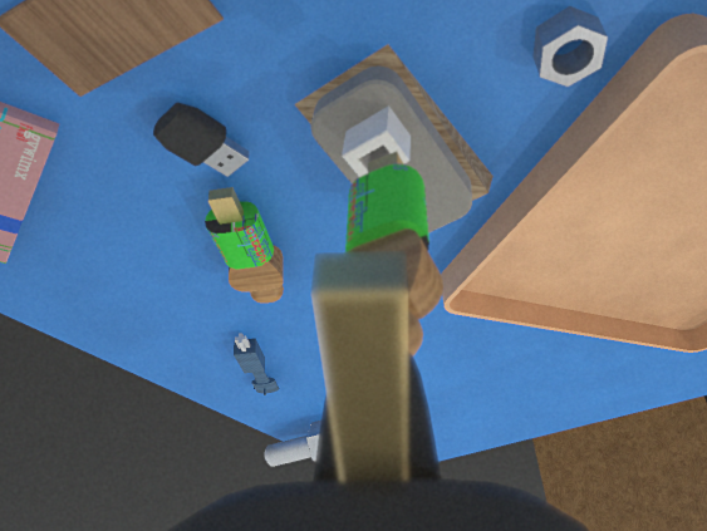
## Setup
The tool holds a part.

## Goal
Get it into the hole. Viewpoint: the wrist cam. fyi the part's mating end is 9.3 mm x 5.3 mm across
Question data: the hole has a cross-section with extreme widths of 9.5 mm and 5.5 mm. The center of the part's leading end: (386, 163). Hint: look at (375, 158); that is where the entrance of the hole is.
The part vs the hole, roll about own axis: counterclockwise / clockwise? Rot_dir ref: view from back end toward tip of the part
clockwise

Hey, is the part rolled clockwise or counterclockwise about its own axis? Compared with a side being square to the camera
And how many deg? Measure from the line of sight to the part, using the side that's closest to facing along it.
counterclockwise, 25°
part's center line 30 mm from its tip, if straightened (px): (380, 228)

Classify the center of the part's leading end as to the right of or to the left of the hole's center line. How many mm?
right, 3.3 mm

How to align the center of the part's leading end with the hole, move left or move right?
left
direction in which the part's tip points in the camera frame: [0.00, -0.71, 0.71]
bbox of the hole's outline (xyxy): [358, 145, 393, 172]
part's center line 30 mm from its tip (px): (386, 228)

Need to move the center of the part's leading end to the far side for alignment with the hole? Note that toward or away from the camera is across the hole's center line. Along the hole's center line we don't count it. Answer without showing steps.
yes

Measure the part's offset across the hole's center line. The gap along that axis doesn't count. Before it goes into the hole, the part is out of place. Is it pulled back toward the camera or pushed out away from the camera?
Pulled back

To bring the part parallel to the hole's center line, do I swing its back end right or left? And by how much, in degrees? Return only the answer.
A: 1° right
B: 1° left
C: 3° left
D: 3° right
C
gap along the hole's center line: 10.8 mm

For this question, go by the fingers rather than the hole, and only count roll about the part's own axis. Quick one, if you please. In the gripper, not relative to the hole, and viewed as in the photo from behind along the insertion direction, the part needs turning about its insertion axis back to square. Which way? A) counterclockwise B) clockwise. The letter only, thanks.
B

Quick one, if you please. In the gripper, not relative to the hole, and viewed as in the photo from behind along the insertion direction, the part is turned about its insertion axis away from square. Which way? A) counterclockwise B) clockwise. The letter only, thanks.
A
